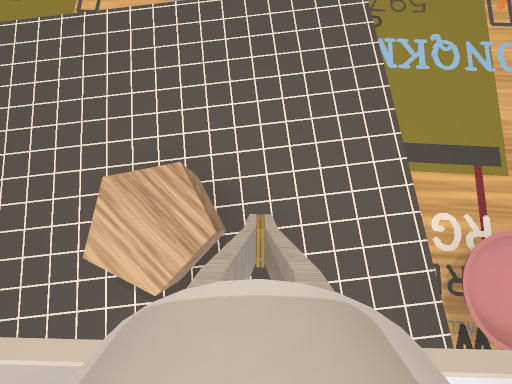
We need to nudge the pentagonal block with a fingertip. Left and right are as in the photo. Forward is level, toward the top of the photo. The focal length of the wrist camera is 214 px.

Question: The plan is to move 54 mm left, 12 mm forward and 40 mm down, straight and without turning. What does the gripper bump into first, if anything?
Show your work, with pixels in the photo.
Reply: Path of the gripper's tip: (260, 230) to (197, 215)
Height above the table: 20 mm to -19 mm
After 19 mm, a finger hits the pentagonal block at (215, 231).
Answer: The pentagonal block

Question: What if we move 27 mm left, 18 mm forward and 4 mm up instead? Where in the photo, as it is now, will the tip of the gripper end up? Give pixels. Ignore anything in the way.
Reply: (218, 202)

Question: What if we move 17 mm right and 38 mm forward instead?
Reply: (285, 173)

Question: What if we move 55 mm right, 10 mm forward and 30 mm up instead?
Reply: (367, 212)

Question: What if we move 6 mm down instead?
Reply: (260, 230)

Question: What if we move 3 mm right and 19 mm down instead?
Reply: (264, 230)

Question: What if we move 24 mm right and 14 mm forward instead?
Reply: (296, 208)

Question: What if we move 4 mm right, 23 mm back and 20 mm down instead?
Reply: (265, 262)
